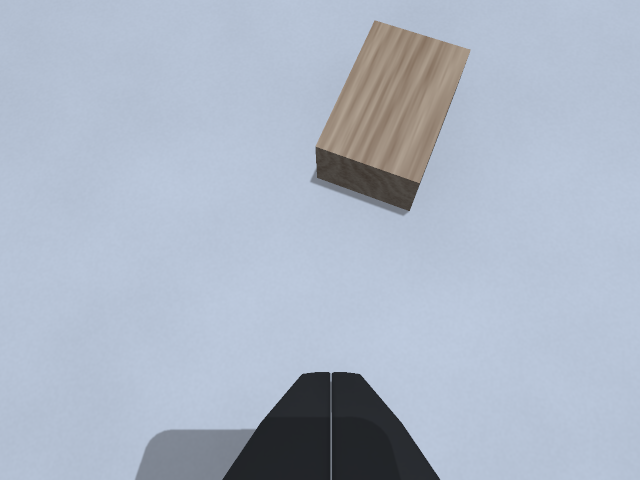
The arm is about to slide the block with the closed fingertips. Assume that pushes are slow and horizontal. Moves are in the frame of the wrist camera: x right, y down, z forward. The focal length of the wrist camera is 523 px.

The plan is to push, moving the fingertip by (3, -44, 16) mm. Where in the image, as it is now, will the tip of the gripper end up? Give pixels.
(342, 157)

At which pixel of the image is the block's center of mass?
(392, 115)

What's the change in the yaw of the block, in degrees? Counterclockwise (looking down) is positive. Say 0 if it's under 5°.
-7
